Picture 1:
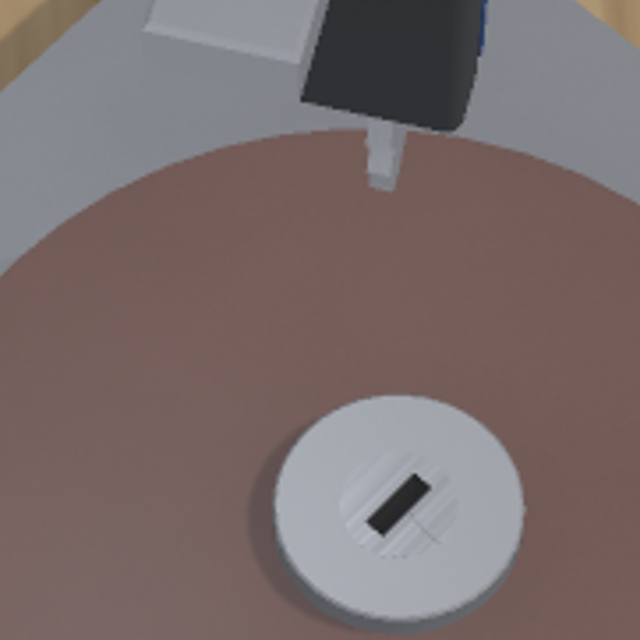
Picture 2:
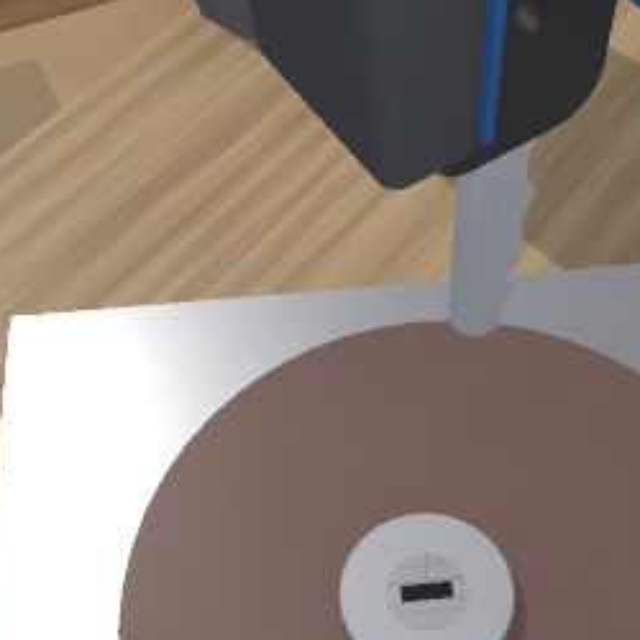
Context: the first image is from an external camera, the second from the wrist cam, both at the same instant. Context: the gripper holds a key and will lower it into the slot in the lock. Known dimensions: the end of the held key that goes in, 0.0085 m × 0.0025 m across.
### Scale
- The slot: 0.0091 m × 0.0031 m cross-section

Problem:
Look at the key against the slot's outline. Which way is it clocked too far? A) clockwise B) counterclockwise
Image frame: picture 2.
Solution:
B
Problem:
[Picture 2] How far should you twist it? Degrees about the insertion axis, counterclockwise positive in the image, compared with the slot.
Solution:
-28
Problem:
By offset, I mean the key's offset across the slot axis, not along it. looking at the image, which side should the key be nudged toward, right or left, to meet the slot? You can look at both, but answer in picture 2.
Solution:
left
